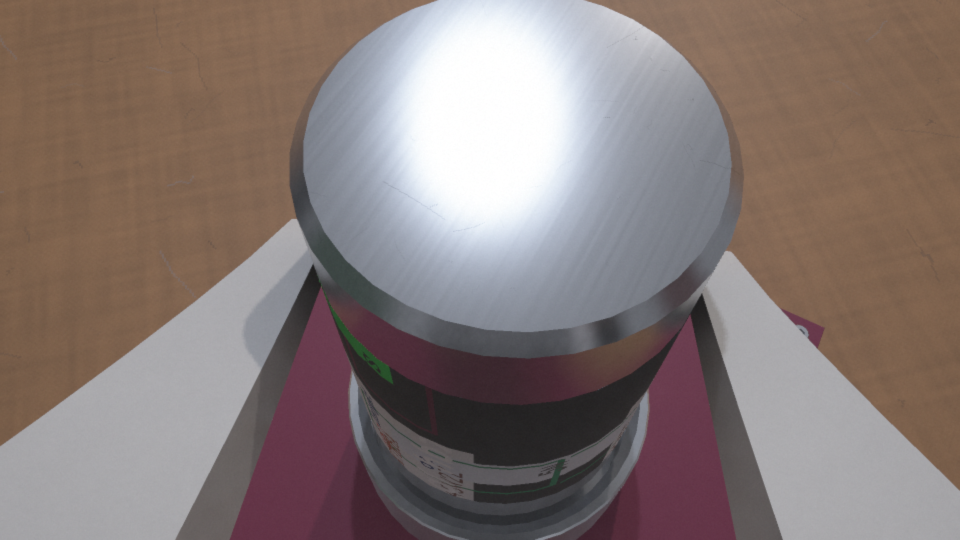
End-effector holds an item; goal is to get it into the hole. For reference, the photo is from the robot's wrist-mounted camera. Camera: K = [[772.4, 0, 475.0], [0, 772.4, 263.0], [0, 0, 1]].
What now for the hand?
It's lined up and straight, so push it straight in.
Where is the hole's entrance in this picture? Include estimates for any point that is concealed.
[498, 387]
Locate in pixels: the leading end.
[497, 385]
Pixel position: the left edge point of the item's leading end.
[380, 375]
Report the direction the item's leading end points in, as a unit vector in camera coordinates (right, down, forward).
[0.00, 0.49, 0.87]
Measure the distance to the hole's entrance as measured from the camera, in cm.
16.4 cm
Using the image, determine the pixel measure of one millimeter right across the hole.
4.8
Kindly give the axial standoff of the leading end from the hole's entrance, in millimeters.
1.5
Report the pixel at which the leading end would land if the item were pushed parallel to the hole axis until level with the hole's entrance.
[497, 387]
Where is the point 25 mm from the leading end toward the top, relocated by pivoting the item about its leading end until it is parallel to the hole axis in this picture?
[501, 335]
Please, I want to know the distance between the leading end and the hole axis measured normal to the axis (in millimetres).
0.3
